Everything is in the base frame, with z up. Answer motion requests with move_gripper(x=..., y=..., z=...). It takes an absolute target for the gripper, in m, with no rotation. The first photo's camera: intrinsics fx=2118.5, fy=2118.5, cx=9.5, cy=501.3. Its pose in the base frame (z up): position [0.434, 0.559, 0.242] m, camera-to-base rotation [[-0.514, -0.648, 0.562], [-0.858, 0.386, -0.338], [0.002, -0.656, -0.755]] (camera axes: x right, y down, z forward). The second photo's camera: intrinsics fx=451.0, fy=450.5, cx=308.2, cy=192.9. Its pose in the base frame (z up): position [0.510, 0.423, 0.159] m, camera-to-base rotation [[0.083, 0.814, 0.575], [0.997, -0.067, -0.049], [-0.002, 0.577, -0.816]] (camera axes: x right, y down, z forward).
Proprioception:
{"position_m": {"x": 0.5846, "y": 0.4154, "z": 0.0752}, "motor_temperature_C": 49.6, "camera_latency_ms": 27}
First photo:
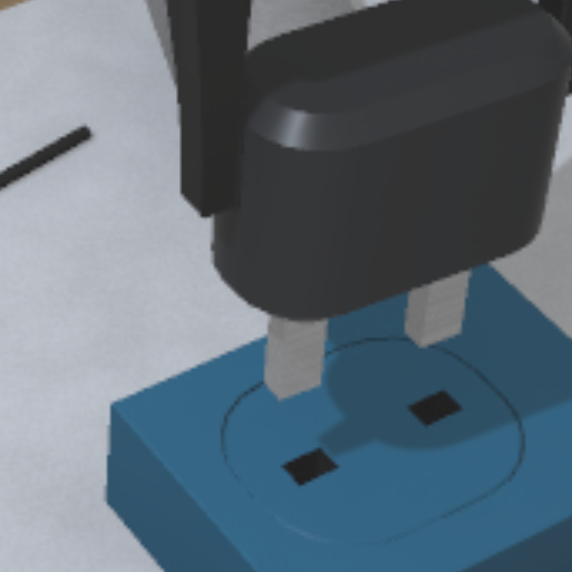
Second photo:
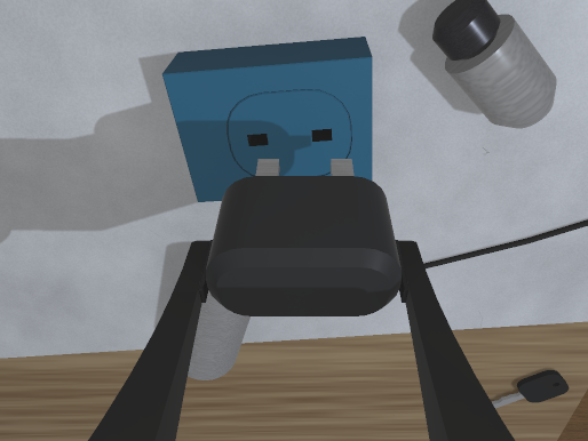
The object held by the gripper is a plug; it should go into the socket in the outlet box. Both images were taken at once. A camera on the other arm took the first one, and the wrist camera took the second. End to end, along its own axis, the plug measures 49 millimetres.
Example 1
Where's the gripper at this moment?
{"x": 0.5846, "y": 0.4154, "z": 0.0752}
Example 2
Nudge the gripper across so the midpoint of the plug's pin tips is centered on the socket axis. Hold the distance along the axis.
move_gripper(x=0.5854, y=0.4099, z=0.0752)
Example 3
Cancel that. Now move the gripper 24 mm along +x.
move_gripper(x=0.6086, y=0.4154, z=0.0752)
